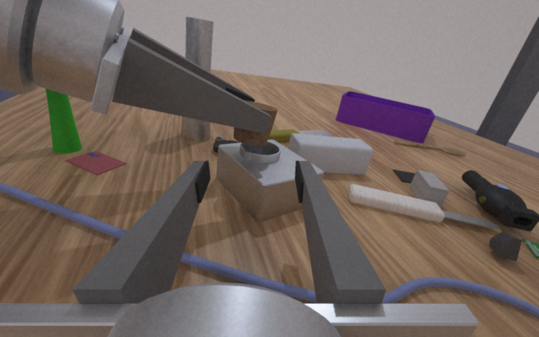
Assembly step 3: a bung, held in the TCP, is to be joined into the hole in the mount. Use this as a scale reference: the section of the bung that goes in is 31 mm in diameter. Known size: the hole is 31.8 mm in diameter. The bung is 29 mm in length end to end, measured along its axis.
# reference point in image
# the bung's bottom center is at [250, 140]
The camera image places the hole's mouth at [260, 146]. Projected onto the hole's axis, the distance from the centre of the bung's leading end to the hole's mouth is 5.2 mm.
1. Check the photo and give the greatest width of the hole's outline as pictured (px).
38 px

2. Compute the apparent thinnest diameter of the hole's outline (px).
14 px

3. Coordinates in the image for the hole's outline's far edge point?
[261, 140]

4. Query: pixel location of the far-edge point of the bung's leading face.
[250, 136]

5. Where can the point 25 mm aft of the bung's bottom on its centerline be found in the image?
[256, 110]

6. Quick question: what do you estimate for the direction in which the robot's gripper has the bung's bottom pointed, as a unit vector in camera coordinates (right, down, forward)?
[-0.22, 0.91, 0.35]

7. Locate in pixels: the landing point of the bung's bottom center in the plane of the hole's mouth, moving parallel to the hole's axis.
[249, 146]

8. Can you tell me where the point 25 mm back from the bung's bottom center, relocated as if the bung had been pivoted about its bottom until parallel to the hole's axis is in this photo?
[254, 110]

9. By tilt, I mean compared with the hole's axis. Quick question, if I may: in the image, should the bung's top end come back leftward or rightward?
It should come back 4° leftward.

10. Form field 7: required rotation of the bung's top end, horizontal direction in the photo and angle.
Left, 4°

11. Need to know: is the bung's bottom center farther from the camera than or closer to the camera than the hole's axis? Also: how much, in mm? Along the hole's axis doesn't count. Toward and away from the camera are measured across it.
Can't tell exactly from this view: probably between 5 mm closer and 5 mm farther. A closer look or another angle would help.

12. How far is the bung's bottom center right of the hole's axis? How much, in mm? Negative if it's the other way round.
-10

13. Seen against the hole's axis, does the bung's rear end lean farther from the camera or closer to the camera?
Farther
